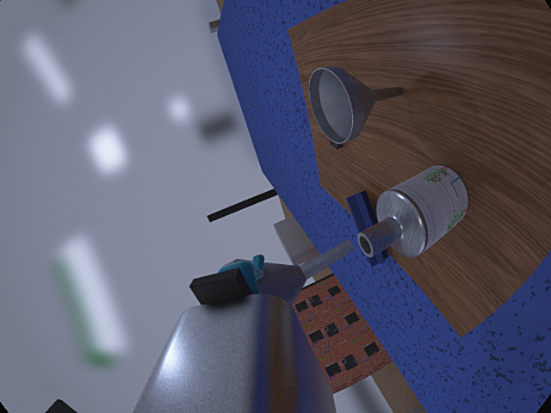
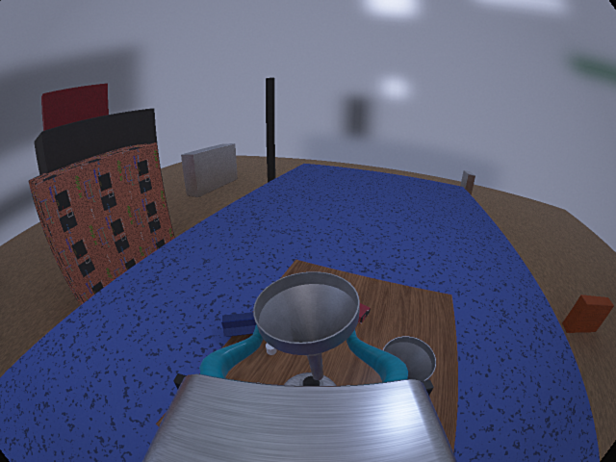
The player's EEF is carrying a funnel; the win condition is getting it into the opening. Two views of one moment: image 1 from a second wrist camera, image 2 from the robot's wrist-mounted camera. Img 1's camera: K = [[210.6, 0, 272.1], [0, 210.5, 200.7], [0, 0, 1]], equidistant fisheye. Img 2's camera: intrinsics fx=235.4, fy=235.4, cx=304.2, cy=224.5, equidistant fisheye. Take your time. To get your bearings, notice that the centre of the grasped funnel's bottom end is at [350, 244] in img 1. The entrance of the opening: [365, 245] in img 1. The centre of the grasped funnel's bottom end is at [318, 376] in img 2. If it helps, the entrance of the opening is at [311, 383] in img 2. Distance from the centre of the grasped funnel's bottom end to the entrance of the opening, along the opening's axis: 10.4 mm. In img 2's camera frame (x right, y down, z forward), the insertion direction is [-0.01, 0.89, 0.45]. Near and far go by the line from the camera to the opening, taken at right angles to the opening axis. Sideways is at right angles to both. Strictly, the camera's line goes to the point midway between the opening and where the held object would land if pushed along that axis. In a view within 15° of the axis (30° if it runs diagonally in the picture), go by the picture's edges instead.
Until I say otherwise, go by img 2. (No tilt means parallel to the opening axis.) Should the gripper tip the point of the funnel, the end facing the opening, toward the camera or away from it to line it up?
Away from it
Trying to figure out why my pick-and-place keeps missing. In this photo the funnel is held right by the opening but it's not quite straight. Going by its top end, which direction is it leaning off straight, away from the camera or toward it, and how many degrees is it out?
Away from the camera, 3°
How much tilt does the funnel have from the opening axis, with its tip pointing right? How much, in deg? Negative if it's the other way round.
8
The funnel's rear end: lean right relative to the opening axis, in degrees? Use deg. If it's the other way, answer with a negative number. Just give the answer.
-8
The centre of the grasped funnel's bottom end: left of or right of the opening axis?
Right
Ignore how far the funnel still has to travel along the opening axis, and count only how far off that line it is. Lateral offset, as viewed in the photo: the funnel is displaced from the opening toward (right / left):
Right
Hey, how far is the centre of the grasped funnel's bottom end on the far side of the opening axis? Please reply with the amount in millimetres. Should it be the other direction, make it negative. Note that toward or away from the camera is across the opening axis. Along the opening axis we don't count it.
2.6
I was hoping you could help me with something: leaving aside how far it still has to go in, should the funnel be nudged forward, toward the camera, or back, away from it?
forward
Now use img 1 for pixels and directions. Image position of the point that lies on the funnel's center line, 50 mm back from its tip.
[289, 280]
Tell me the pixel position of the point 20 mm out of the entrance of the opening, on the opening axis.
[342, 257]
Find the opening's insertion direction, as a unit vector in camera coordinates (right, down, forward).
[0.92, -0.37, 0.11]
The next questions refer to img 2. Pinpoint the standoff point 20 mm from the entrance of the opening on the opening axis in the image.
[312, 373]
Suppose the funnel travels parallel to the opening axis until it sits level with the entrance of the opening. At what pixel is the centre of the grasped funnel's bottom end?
[317, 381]
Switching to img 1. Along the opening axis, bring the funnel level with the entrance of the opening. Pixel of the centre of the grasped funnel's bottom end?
[362, 238]
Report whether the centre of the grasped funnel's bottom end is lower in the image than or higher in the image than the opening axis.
Higher
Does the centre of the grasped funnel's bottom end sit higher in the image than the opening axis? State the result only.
Yes
